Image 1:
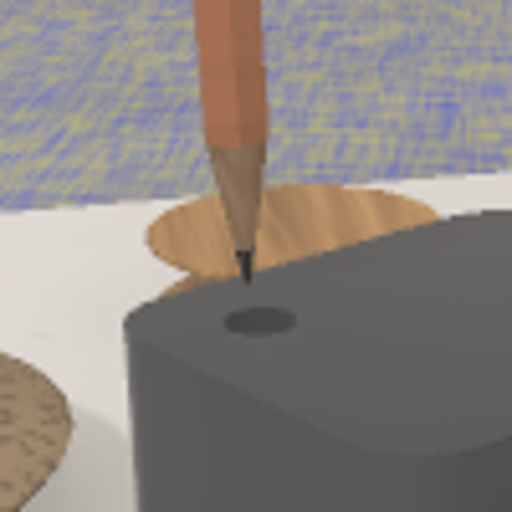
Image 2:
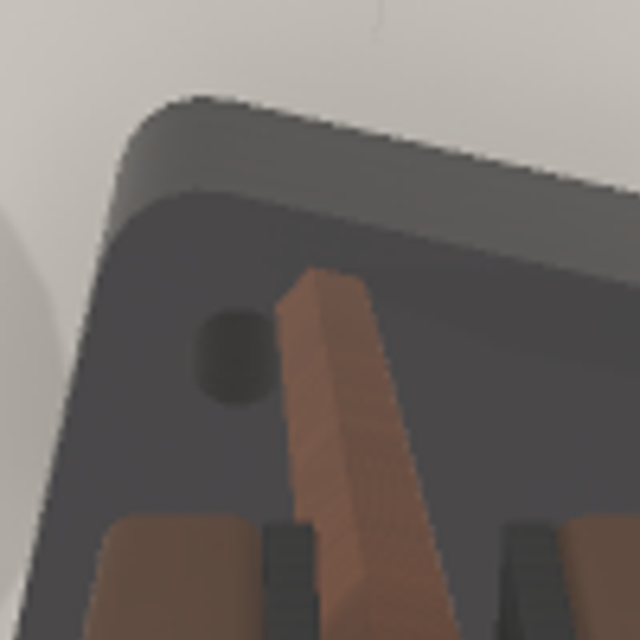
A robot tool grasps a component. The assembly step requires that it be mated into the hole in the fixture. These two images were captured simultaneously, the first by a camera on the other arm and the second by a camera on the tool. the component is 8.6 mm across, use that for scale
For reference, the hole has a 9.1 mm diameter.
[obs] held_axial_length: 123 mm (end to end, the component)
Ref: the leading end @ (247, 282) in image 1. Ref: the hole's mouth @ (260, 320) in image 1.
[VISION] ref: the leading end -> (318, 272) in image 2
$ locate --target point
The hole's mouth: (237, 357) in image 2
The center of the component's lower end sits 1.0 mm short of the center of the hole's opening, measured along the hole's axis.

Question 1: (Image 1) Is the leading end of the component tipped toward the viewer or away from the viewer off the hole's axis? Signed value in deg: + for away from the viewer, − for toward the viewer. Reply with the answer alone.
-1
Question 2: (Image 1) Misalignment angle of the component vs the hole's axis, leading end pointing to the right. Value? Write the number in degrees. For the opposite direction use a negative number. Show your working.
Leading end at (247, 282)
30 mm back along its center line: (228, 36)
If it were straight, that would be at (237, 36)
The difference has a component of 8.7 px to the left
At about 8.69 px/mm, that's 8.7 / 8.69 = 1.0 mm
Its tail end leans asin(1.0 / 30) = 2° that way, so its leading end points to the right
Answer: 2
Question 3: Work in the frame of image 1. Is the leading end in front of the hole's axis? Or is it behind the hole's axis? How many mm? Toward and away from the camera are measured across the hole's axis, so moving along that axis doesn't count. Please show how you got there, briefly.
Image 1: leading end at (247, 282), hole at (260, 320)
Image 2: leading end at (318, 272), hole at (237, 357)
Let g be the gap along the axis, d the offset away from image 1's camera, and s the offset to the right in image 1
s ≈ -1.3 mm
In image 1 it looks 4.7 mm out along the axis: 0.94 g + 0.35 d = 4.7
In image 2 it looks 7.5 mm across the axis (right is positive): 0.78 d + 0.63 s = 7.5
Solving: g = 1.0 mm, d = 10.7 mm
Answer: 10.7 mm behind
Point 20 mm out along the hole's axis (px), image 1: (254, 153)
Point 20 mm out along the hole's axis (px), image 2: (239, 423)
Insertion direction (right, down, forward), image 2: [-0.01, -0.16, 0.99]
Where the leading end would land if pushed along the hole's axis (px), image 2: (318, 269)
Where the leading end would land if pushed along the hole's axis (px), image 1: (247, 290)
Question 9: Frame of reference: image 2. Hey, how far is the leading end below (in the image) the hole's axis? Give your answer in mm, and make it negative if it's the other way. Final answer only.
-8.1
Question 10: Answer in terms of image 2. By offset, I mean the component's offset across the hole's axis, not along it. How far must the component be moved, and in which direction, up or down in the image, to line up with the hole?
8.1 mm down
